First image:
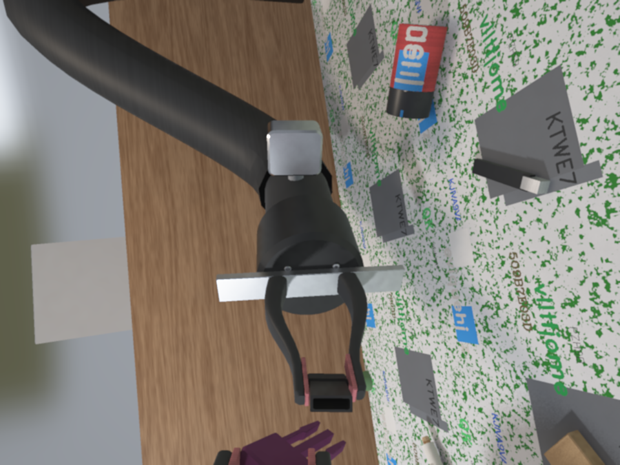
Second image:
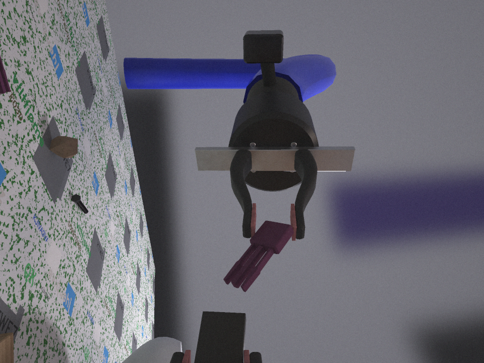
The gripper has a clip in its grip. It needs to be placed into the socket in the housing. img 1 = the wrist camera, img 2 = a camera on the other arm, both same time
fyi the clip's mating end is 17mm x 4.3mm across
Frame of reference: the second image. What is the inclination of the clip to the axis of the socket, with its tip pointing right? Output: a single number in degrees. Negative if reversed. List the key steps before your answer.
Tip at x=234, y=285
30 mm back along its center line: x=264, y=245
If it were straight, that would be at x=238, y=239
The difference has a component of 25.9 px right
At about 1.66 px/mm, that's 25.9 / 1.66 = 15.6 mm
Its tail end leans asin(15.6 / 30) = 31° that way, so its tip points left
So: -31

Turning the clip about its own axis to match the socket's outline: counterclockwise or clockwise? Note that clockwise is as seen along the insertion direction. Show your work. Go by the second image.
Across its tip, its midline runs from x=224, y=281 to x=244, y=289
Matched to the socket, that would run from x=223, y=278 to x=245, y=293
So it's rolled about 24° clockwise
So: Counterclockwise

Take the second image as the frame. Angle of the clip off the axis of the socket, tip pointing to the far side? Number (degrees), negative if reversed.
+7

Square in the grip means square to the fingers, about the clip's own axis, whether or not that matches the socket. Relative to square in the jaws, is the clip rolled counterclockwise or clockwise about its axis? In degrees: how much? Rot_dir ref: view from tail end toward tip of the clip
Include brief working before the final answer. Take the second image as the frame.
Across its tip, its midline runs from x=224, y=281 to x=244, y=289
Square in the fingers, that would run from x=223, y=278 to x=245, y=293
So it's rolled about 25° clockwise
So: Clockwise, 25 deg

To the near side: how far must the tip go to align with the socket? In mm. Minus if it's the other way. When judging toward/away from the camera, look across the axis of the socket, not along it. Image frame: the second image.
+7.1

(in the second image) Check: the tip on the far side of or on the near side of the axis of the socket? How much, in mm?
Far side, 7.1 mm
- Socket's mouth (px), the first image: x=331, y=403
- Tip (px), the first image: x=329, y=435
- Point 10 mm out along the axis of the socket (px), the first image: x=333, y=410
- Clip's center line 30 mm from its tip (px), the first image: x=290, y=458
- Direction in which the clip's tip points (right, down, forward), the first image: [0.51, 0.17, 0.84]
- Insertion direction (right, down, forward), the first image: [-0.02, 0.15, 0.99]
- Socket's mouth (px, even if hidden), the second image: x=224, y=315
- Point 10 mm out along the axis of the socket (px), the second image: x=227, y=295
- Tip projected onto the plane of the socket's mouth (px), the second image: x=230, y=322
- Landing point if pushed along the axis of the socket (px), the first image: x=326, y=420

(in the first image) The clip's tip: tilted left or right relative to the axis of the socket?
Right
